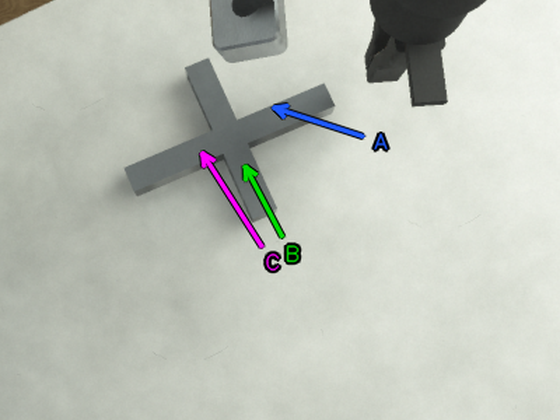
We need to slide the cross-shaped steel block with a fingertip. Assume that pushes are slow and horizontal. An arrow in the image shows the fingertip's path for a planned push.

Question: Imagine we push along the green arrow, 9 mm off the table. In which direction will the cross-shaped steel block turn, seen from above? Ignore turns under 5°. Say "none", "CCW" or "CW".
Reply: none
